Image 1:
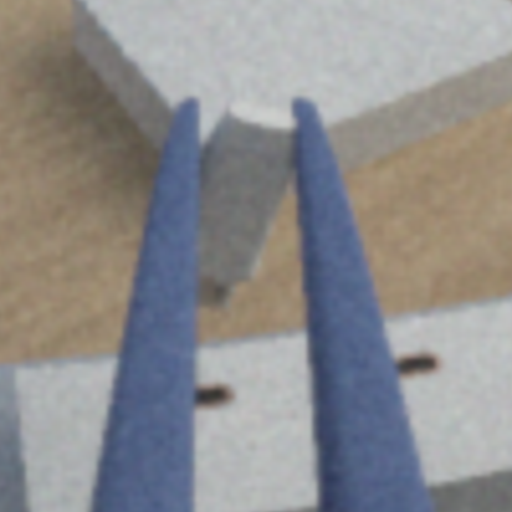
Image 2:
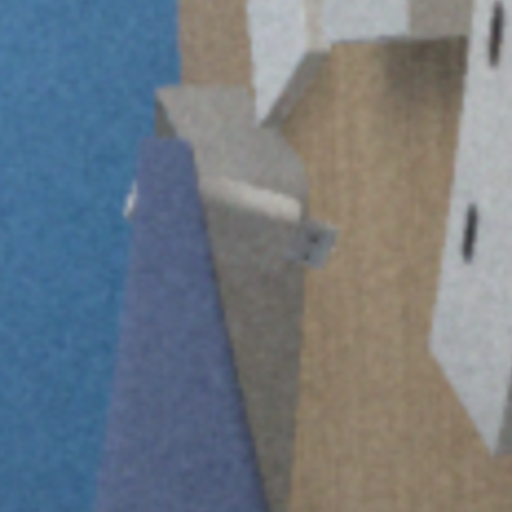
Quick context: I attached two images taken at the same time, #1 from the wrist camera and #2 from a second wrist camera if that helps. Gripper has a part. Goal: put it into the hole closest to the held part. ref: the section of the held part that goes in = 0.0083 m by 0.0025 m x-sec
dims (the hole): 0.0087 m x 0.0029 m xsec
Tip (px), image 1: (199, 302)
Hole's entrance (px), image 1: (200, 397)
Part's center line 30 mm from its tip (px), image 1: (259, 124)
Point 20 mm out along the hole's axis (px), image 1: (201, 314)
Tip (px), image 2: (329, 248)
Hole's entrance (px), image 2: (470, 234)
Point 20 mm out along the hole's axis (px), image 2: (350, 242)
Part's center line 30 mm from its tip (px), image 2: (143, 194)
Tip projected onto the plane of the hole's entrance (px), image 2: (471, 239)
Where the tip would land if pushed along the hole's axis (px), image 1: (198, 401)
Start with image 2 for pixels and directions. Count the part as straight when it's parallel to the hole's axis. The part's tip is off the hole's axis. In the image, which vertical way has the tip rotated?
Down
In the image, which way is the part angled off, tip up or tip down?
Tip down
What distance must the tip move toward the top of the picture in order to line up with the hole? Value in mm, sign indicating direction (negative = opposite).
0.8
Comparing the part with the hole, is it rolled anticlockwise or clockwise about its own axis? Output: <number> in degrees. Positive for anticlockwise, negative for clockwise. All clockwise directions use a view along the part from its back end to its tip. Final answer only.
-10
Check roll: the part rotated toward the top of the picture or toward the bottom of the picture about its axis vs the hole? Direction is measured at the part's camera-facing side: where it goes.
Down
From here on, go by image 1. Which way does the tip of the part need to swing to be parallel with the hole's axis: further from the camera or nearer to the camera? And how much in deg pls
Further, 11°
